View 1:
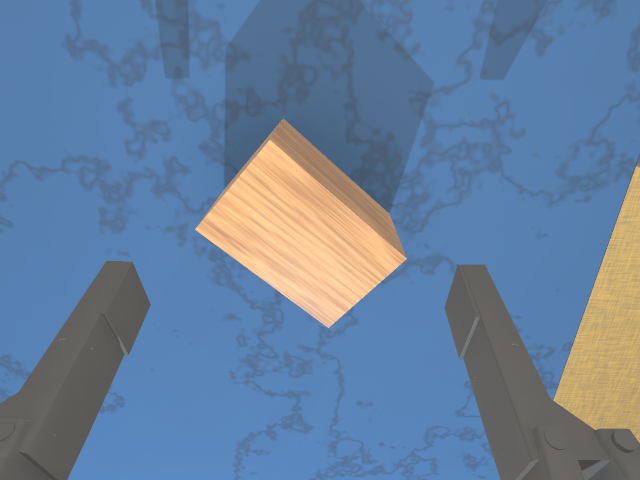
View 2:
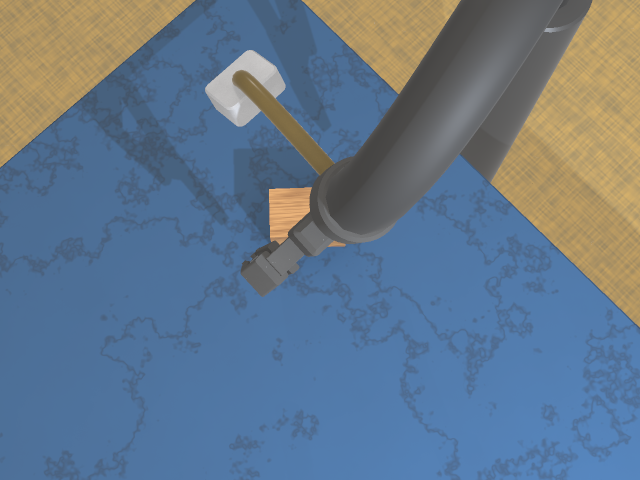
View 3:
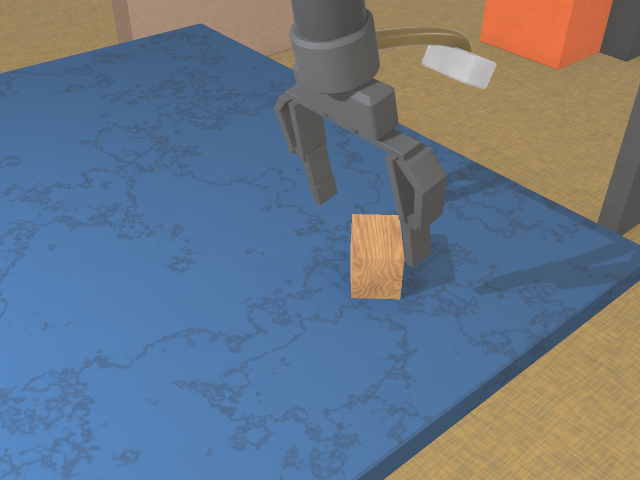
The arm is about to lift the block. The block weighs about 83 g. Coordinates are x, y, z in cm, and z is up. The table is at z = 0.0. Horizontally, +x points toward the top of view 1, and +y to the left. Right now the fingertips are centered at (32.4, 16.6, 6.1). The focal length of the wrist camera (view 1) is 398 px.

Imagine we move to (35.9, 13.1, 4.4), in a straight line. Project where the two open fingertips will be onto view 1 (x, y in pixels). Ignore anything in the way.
(242, 175) and (551, 177)

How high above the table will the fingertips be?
4.4 cm

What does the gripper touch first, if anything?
The block

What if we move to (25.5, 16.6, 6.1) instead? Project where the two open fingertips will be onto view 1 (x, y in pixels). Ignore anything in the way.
(173, 420) and (427, 424)

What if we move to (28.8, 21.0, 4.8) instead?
(68, 338) and (324, 341)

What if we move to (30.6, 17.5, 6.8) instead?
(120, 338) and (424, 341)
